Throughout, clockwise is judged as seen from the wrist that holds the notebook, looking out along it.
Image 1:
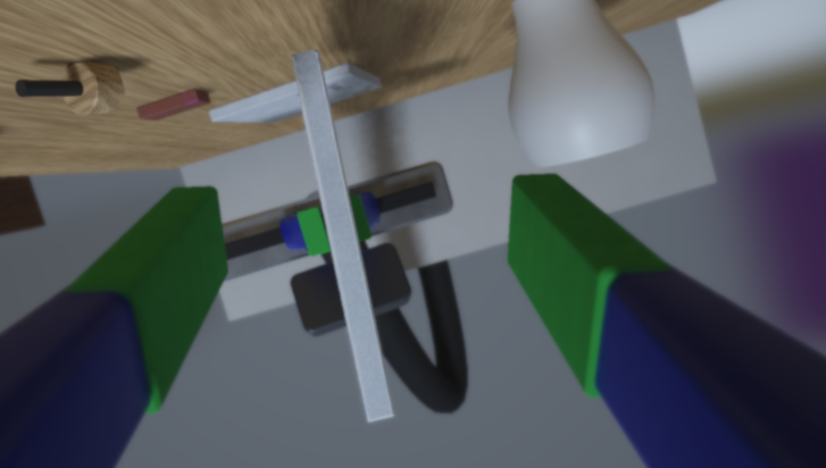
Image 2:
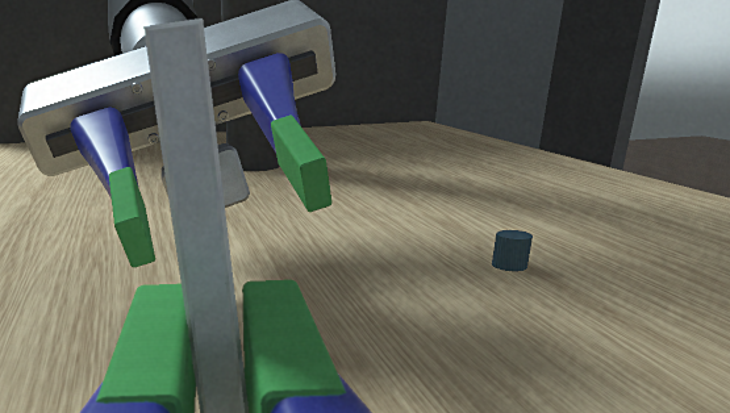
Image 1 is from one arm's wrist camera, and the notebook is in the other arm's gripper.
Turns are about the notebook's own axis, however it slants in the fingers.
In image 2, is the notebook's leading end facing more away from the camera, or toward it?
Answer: Away
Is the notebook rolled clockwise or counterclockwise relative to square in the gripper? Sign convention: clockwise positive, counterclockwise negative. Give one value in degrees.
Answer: -5
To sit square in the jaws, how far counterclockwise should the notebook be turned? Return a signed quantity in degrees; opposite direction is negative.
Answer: -5
